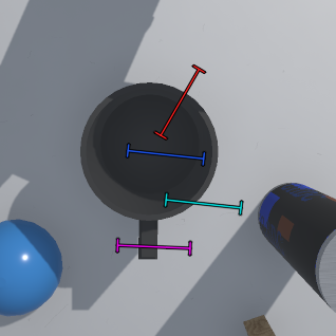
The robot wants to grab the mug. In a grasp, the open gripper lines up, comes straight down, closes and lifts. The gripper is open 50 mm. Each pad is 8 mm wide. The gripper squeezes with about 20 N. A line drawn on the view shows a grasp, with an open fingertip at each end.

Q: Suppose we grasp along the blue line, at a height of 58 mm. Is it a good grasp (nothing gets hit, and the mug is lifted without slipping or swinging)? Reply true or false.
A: false
